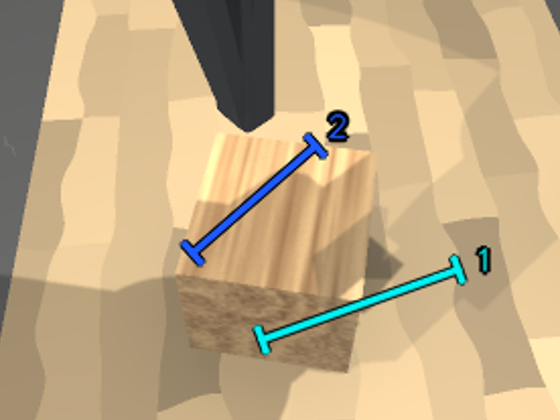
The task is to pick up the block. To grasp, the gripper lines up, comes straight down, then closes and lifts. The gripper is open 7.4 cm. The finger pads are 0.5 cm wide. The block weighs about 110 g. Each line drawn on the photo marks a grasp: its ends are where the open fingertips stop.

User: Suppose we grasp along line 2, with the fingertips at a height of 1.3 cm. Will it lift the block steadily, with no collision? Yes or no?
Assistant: No
